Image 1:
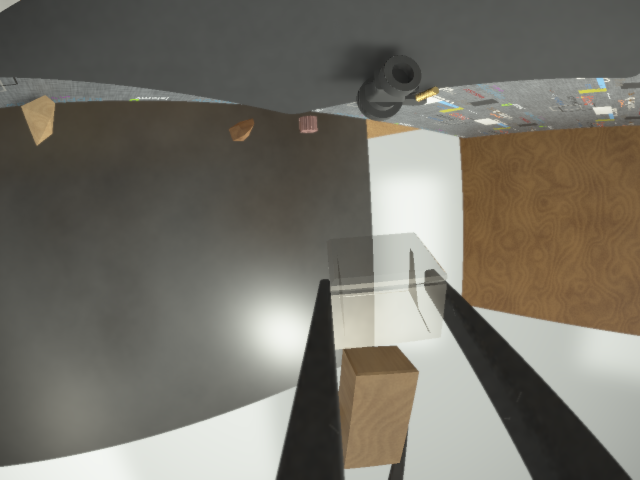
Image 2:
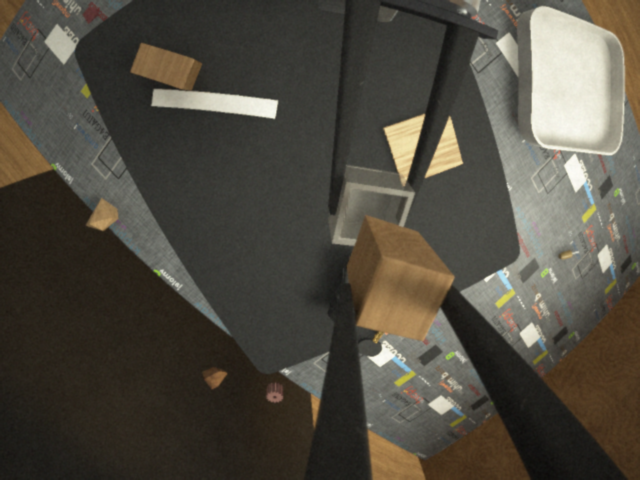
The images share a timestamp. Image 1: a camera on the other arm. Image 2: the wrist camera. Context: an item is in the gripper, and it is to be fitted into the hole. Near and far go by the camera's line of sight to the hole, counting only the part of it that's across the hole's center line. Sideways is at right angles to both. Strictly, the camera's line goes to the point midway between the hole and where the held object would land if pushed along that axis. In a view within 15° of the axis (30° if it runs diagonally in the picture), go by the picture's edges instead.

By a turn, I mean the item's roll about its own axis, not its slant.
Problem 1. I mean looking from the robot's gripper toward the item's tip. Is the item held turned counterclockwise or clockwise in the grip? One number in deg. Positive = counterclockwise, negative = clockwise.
-23
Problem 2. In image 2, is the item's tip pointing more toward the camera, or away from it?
away
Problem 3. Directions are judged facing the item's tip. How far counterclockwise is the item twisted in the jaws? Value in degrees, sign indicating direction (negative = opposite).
23
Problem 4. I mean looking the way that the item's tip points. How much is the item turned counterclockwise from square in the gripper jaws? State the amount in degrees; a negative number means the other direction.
-23
